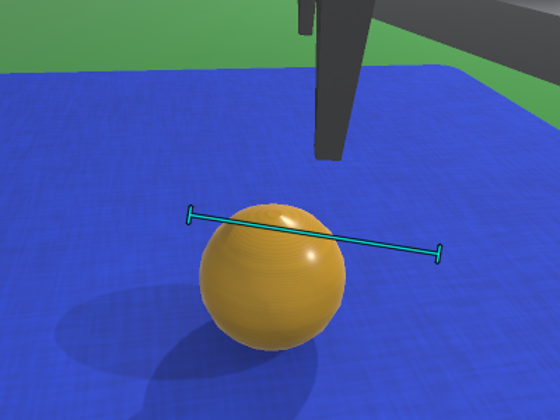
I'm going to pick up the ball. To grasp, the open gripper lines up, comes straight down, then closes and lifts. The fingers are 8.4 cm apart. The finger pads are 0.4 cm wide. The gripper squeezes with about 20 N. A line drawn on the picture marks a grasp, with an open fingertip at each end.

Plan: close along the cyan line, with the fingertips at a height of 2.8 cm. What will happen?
A finger catches its edge, and pushes it aside.
